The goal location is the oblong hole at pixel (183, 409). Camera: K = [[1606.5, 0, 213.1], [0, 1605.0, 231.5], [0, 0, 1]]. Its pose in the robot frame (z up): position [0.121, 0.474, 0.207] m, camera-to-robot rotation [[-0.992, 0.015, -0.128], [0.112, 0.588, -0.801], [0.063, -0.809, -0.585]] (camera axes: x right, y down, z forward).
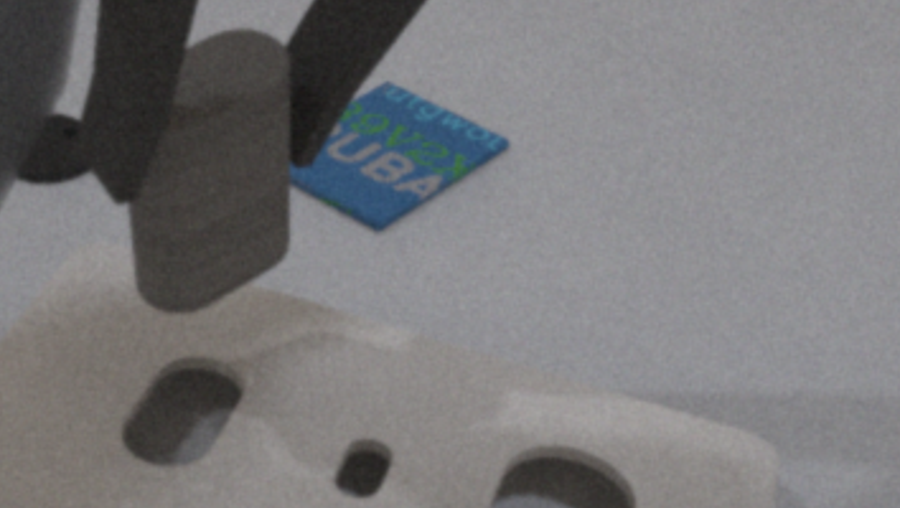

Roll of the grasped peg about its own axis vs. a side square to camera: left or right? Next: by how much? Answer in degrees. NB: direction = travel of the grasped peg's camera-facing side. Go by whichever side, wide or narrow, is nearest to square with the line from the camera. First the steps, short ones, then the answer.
Across its bottom, its midline runs from (145, 300) to (278, 223)
Square to the camera, that would run from (129, 265) to (296, 257)
So it's rolled about 35° right
Answer: right, 35°
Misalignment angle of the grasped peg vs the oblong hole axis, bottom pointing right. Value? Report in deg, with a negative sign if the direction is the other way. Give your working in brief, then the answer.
Bottom at (213, 261)
30 mm back along its center line: (207, 140)
If it were straight, that would be at (224, 120)
The difference has a component of 15.2 px left
At about 5.93 px/mm, that's 15.2 / 5.93 = 2.6 mm
Its upper end leans asin(2.6 / 30) = 5° that way, so its bottom points right
Answer: 5
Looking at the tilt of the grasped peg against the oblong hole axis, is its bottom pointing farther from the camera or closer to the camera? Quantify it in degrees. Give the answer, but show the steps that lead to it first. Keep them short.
If it were straight, the grasped peg would be seen about 53° from end-on
It's seen about 43° from end-on
Its upper end leans 53 - 43 = 10° closer to the camera, so its bottom points farther from the camera
Answer: farther, 10°
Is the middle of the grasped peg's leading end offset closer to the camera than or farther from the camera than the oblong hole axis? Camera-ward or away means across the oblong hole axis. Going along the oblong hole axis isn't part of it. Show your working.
Bottom at (213, 261), oblong hole at (183, 409)
Gap along the axis ≈ 25.2 mm
Pushed straight in, it lands at (204, 366)
Its miss has a component of 43.9 px farther from the camera
Scale that way ≈ 3.55 px/mm
Offset = 43.9 / 3.55 = 12.4 mm
Answer: farther
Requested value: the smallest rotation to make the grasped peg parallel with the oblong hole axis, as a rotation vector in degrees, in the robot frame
[10, -6, 0]
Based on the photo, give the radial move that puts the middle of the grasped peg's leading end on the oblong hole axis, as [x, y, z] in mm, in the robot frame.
[5.2, 11.7, 0.0]
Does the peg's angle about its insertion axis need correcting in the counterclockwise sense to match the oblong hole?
Yes.
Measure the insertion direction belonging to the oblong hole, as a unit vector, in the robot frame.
[0.00, 0.00, -1.00]
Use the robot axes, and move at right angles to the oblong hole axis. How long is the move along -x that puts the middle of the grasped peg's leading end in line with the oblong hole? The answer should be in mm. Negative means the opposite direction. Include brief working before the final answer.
Move right ≈ -3.4 mm, along [-0.99, 0.15, 0.00]
Move farther from the camera ≈ -12.4 mm, along [-0.15, -0.99, 0.00]
x: -3.4 × -0.99 + -12.4 × -0.15 = 5.2 mm
Answer: -5.2
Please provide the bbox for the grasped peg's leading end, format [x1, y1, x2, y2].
[135, 211, 288, 313]
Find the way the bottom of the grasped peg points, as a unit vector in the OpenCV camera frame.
[0.03, 0.69, 0.72]
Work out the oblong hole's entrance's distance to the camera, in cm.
29.7 cm
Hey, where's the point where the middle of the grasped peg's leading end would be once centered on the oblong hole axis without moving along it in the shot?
(191, 302)
